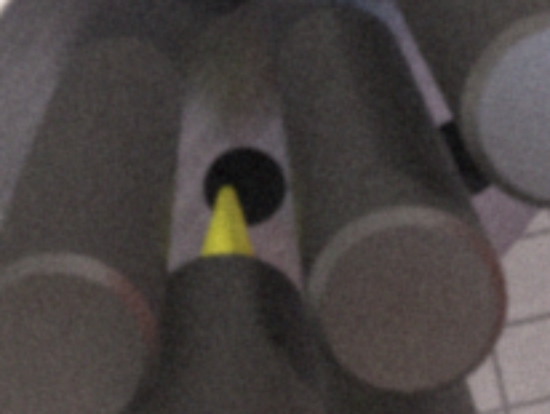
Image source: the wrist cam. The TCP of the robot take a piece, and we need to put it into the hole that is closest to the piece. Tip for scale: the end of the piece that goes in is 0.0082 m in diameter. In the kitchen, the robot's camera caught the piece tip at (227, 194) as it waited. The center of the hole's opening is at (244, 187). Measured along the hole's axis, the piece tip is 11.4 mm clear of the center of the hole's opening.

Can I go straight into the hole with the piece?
Not yet. Shift the piece 1.9 mm right and 2.7 mm away from the camera. Then push it straight in.
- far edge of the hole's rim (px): (245, 227)
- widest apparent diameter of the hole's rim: 84 px
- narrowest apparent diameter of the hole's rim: 80 px
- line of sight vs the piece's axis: 18°
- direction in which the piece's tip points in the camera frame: [-0.01, -0.22, 0.98]
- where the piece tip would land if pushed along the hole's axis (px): (227, 164)
